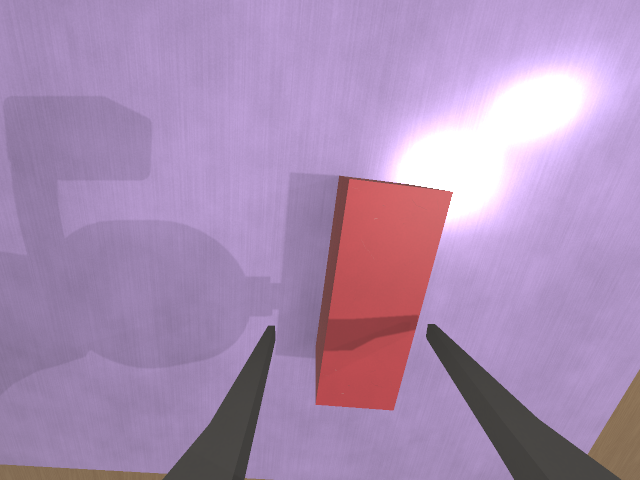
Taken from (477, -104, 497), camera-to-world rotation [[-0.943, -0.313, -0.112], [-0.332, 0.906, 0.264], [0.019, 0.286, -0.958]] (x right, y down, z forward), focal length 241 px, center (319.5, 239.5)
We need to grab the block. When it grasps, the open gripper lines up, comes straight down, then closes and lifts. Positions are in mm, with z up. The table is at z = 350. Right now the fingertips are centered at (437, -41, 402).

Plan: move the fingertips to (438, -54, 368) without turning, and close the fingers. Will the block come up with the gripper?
Yes

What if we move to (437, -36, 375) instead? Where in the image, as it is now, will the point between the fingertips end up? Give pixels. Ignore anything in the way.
(341, 307)

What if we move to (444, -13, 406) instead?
(317, 380)

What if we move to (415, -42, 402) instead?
(394, 341)

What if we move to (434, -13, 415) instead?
(338, 403)
